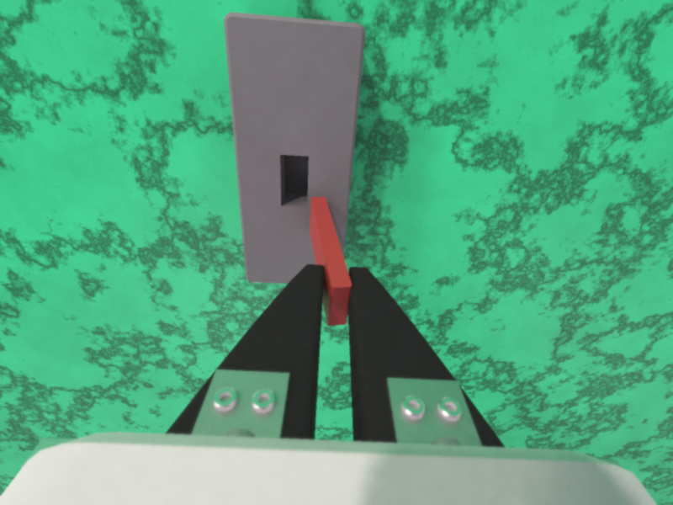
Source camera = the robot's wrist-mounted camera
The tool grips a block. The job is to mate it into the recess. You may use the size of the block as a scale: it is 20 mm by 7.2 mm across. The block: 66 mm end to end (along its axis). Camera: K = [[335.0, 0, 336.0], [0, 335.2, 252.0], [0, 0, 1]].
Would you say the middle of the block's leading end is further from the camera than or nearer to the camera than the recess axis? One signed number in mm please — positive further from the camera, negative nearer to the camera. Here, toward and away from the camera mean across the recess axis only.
15.0
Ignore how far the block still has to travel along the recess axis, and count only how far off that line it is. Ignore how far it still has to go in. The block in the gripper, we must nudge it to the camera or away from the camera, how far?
To the camera, 15.0 mm.
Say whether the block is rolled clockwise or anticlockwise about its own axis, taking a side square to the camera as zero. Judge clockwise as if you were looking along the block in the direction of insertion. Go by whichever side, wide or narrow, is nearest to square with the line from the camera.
Clockwise
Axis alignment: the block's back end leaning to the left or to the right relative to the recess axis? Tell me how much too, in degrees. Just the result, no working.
Right, 8°
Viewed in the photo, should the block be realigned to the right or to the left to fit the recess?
Left
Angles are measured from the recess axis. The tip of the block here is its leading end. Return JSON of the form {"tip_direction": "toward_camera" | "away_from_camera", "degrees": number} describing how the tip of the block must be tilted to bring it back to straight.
{"tip_direction": "away_from_camera", "degrees": 4}
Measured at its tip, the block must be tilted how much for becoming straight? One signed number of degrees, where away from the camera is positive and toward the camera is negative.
+4°
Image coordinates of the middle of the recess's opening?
[294, 182]
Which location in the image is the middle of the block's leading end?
[317, 214]
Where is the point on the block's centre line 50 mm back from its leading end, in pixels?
[332, 277]
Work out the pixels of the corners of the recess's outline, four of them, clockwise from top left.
[280, 154], [308, 156], [307, 207], [281, 206]
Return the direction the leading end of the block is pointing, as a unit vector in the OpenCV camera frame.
[-0.16, -0.59, 0.79]
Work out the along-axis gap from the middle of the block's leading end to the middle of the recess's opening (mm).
1.3 mm
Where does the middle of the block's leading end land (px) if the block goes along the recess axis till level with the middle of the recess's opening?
[317, 213]
